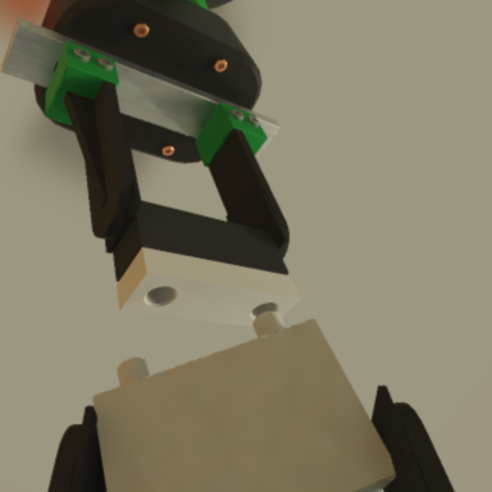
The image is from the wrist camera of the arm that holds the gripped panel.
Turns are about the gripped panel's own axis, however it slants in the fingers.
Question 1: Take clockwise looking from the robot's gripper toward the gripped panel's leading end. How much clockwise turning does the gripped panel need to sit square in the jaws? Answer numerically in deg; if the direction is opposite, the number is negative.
-1.9

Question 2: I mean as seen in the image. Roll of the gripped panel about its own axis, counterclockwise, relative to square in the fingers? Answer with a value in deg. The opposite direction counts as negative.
-1.9

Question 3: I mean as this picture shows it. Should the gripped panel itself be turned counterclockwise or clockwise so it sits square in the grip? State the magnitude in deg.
Counterclockwise, 1.9°
